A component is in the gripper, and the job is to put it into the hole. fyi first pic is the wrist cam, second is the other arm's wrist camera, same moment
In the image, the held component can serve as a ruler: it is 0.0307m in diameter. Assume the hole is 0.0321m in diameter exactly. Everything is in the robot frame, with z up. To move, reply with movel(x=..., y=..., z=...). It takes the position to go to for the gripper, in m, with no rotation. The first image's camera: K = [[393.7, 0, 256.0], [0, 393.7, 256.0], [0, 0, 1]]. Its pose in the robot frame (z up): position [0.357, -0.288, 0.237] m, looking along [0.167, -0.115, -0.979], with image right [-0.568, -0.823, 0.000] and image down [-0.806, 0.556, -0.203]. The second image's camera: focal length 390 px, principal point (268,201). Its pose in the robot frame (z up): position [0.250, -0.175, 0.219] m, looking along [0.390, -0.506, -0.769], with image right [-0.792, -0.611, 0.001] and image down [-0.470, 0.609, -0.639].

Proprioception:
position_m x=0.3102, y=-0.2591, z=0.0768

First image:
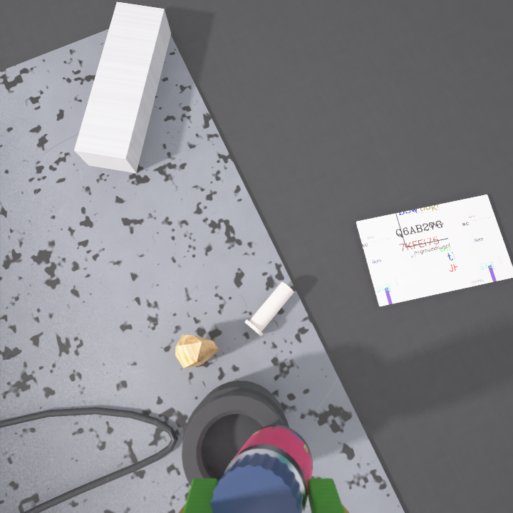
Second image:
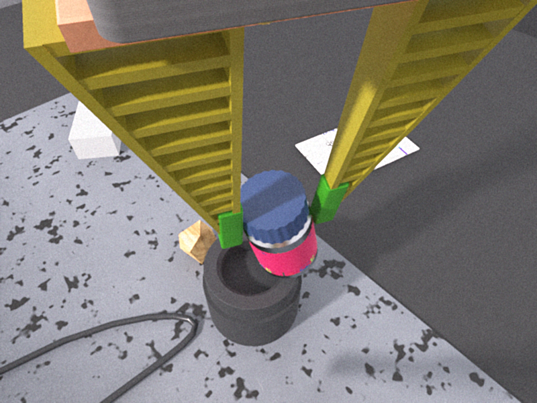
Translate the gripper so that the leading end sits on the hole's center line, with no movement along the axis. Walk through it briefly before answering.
Now at x=0.3102, y=-0.2591, z=0.0768
Move by x=0.0122, y=0.0145, z=0.0000
x: 0.3102 + 0.0122 = 0.3224
y: -0.2591 + 0.0145 = -0.2446
z: 0.0768 + 0.0000 = 0.0768
=> movel(x=0.3224, y=-0.2446, z=0.0768)
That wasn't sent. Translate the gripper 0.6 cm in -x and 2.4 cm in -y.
movel(x=0.3042, y=-0.2831, z=0.0768)
